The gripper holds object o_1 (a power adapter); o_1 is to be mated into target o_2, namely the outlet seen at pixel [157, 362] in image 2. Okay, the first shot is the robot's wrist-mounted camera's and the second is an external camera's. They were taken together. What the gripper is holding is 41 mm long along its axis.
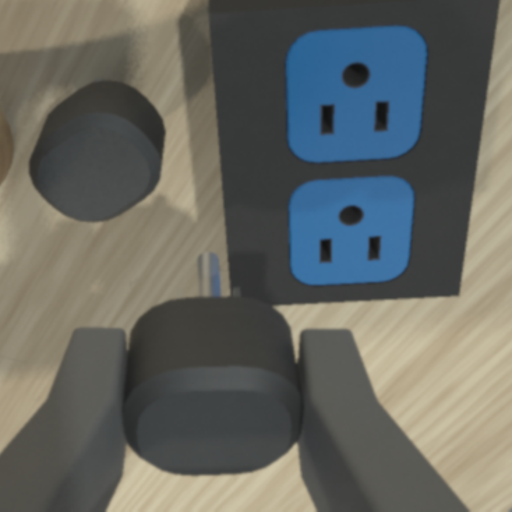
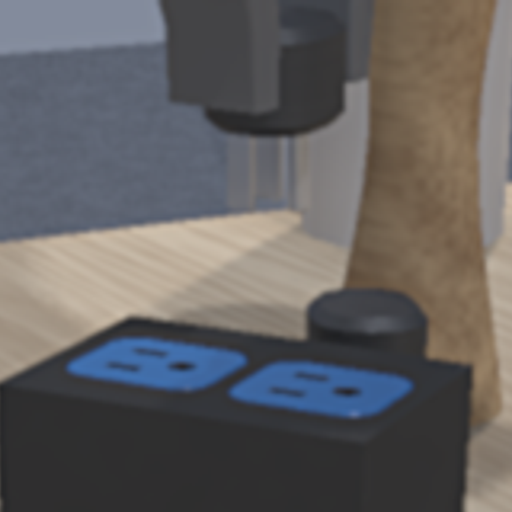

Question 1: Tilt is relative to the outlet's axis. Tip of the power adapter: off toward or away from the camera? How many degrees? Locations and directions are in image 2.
Away, 2°
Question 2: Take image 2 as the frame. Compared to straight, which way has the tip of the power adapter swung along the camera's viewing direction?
Away from the camera
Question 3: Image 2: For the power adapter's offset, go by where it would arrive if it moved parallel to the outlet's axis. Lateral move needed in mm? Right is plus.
-25.5 mm
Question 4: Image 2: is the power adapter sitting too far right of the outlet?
yes
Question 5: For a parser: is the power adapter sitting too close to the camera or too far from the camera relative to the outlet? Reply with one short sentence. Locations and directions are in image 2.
It is too far from the camera.
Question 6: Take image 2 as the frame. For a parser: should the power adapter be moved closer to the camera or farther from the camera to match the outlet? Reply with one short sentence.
It should be moved closer to the camera.
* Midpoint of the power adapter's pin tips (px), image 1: [207, 279]
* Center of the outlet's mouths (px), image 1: [350, 234]
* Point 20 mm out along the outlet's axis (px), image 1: [363, 284]
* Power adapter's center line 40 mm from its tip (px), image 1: [214, 428]
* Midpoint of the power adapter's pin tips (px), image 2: [274, 207]
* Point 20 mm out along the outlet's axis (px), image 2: [158, 272]
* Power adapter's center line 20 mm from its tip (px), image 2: [275, 117]
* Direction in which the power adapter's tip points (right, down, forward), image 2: [0.01, 0.89, 0.46]
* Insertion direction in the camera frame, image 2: [-0.02, 0.90, 0.44]
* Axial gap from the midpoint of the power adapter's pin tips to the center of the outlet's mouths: 28.2 mm
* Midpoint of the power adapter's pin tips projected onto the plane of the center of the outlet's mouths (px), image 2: [272, 330]
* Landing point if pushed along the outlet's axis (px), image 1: [209, 206]
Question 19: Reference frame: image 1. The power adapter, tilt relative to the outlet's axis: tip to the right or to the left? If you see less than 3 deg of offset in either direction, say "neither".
neither
